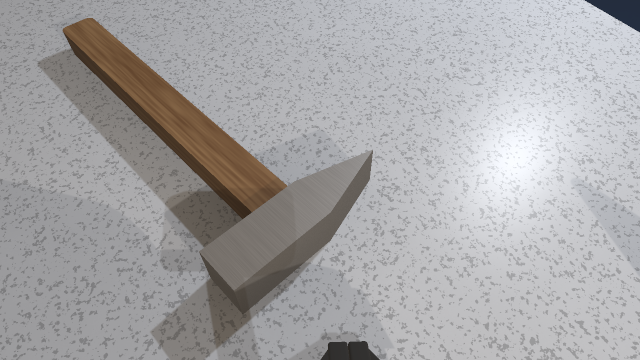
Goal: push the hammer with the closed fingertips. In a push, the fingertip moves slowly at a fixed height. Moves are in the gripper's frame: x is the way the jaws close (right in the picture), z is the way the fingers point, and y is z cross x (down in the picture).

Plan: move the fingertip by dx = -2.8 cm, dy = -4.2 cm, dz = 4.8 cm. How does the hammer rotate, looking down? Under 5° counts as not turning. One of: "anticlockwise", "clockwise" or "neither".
neither
